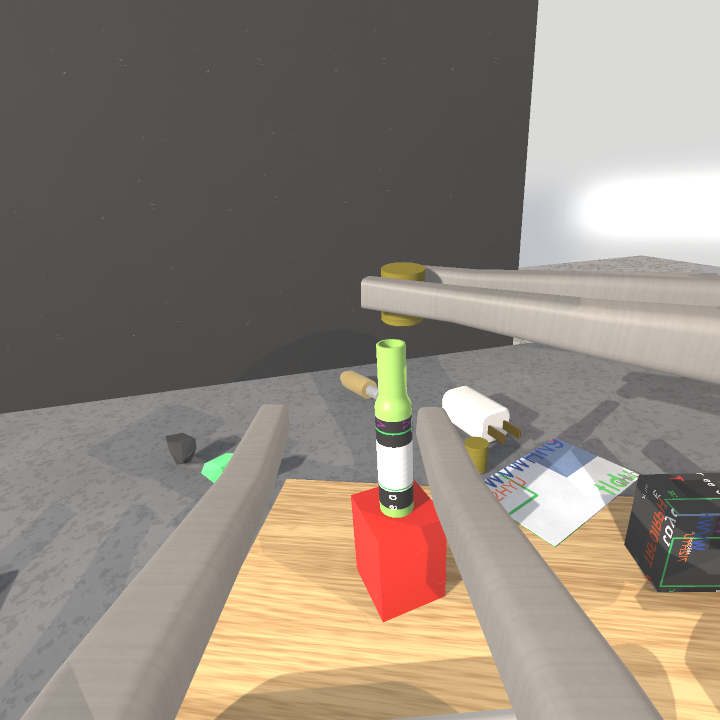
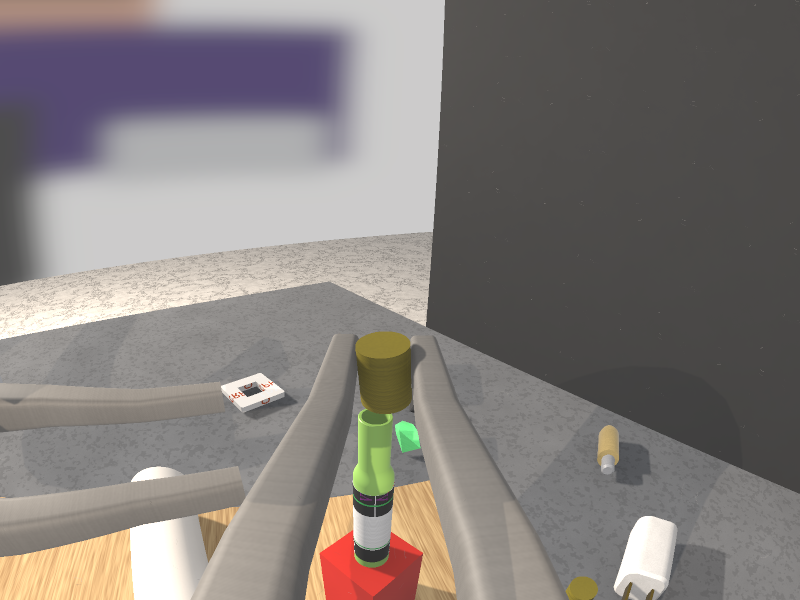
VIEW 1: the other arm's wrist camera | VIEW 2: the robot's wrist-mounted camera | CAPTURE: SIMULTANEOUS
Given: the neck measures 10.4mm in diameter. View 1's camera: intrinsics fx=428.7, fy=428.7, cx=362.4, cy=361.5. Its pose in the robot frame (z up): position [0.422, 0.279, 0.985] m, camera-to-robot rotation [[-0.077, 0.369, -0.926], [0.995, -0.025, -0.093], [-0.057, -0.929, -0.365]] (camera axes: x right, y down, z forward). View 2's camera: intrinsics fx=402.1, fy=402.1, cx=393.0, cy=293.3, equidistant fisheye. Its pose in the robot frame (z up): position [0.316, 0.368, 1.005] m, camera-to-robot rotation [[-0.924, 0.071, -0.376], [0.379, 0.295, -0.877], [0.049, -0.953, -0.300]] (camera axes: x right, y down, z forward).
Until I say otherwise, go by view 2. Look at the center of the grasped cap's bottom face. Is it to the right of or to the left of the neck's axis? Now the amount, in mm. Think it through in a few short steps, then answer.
Bottom at [386, 398], neck at [375, 416]
Gap along the axis ≈ 8.4 mm
Pushed straight on, it lands at [385, 423]
Its miss has a component of 9.9 px right
Scale that way ≈ 3.41 px/mm
Offset = 9.9 / 3.41 = 2.9 mm
Answer: Right, 2.9 mm

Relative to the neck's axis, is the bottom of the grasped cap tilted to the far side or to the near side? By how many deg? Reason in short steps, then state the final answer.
If it were straight, the grasped cap would be seen about 58° from end-on
It's seen about 53° from end-on
Its top leans 58 - 53 = 5° to the near side, so its bottom points to the far side
Answer: Far side, 5°

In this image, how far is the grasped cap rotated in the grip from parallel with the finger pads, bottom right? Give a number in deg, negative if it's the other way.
4

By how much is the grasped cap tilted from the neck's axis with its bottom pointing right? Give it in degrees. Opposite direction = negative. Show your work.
Bottom at [386, 398]
10 mm back along its center line: [384, 369]
If it were straight, that would be at [387, 367]
The difference has a component of 3.4 px left
At about 3.73 px/mm, that's 3.4 / 3.73 = 0.9 mm
Its top leans asin(0.9 / 10) = 5° that way, so its bottom points right
Answer: 5

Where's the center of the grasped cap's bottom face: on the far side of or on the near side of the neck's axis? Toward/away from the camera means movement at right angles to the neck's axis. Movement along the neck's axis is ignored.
Near side

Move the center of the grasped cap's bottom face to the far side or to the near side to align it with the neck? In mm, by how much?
Far side, 3.2 mm
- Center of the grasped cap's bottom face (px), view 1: [401, 318]
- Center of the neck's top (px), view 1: [390, 343]
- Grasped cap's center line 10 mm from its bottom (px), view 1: [402, 290]
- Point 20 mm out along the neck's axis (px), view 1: [388, 286]
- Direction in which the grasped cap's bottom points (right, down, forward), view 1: [0.02, 0.88, 0.47]
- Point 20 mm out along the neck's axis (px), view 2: [377, 356]
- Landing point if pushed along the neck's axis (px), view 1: [402, 341]

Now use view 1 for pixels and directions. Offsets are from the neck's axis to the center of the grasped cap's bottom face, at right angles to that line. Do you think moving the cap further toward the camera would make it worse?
No

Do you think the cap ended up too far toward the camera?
No
